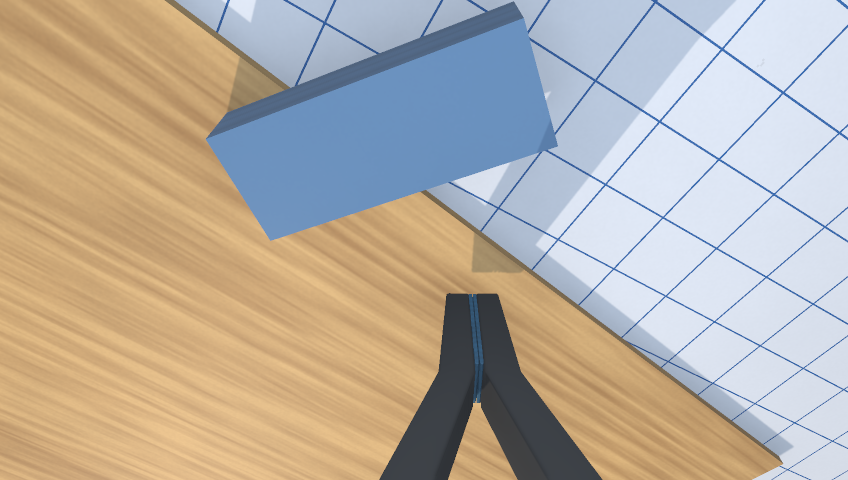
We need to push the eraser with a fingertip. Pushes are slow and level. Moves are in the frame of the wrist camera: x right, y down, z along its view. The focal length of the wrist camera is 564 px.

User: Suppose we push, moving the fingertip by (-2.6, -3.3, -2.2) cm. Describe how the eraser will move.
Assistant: It slides, and turns clockwise by about 30° (seen from above).

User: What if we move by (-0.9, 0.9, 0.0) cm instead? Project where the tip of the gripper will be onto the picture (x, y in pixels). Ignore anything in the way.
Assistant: (430, 355)

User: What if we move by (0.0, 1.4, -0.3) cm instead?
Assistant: (474, 380)

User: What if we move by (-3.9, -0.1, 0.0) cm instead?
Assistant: (295, 307)

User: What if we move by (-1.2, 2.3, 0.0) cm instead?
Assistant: (418, 415)
